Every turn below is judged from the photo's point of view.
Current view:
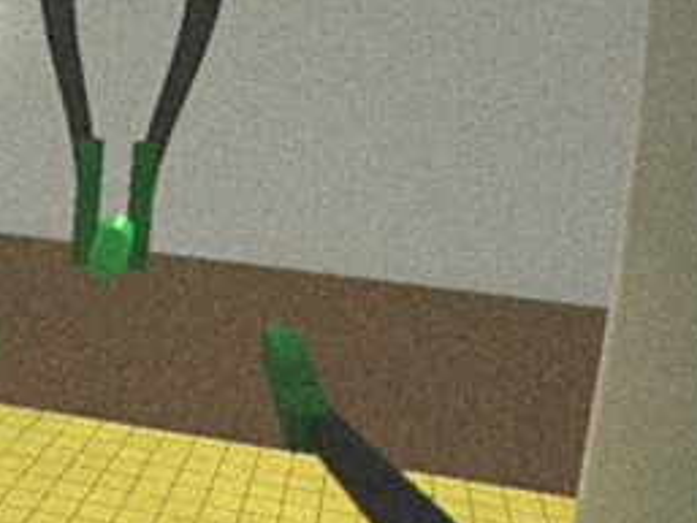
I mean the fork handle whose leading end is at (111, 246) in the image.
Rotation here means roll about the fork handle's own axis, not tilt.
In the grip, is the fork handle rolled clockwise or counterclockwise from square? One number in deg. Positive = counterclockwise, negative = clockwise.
-11
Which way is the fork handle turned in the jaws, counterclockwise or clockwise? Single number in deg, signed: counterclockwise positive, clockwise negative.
-11
